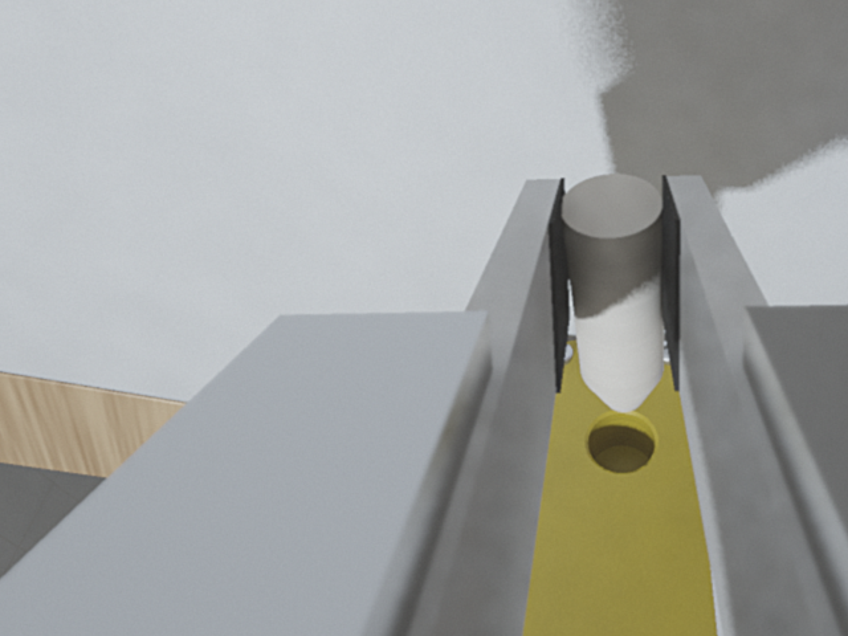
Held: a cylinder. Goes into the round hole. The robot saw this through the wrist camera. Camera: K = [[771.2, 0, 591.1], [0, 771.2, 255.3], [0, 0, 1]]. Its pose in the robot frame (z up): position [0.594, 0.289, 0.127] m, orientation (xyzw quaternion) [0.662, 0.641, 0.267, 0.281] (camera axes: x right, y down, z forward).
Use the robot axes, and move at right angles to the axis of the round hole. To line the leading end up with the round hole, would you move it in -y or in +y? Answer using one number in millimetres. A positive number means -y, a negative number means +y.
0.5
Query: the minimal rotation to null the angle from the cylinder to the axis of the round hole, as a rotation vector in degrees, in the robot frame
[0, 3, -2]
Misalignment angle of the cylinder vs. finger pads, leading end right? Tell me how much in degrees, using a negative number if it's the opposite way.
2
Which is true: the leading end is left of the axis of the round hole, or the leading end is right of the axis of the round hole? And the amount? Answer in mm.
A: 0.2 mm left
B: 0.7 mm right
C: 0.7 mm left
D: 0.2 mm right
B
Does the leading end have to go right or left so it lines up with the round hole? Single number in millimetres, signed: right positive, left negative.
-0.7
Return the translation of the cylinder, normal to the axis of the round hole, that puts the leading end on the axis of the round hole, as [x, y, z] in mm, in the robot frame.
[0.0, -0.5, -13.6]
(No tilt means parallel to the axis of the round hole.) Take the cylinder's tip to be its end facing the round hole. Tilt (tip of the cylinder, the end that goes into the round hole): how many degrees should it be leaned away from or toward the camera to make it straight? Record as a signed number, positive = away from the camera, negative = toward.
3°
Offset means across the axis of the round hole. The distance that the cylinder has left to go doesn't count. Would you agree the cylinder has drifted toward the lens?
Yes
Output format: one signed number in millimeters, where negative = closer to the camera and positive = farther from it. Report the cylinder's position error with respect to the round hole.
-13.6
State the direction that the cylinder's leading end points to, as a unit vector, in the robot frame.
[1.00, 0.04, 0.05]
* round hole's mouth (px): (621, 440)
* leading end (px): (624, 396)
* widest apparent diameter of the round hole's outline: 68 px
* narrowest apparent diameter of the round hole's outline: 59 px
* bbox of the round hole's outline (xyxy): [588, 412, 655, 471]
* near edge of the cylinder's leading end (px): (624, 411)
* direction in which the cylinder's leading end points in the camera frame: [0.07, 0.73, 0.68]
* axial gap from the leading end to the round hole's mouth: 38.4 mm
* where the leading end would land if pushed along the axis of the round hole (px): (625, 494)
